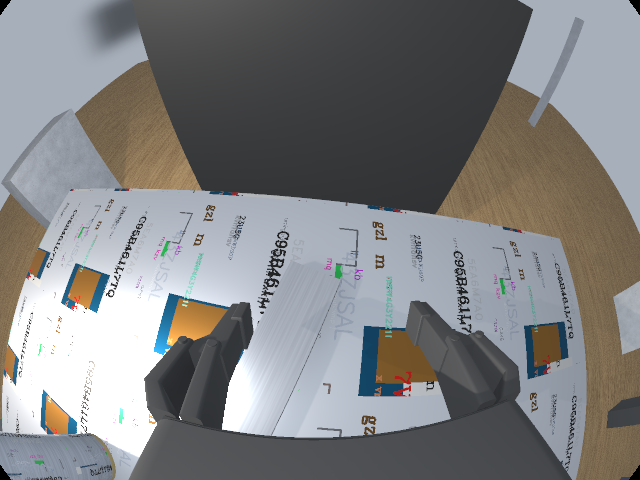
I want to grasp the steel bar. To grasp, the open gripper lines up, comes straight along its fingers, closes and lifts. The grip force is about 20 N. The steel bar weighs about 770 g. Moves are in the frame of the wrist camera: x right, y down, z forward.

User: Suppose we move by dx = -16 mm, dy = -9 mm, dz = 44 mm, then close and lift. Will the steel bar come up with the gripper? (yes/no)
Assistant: no
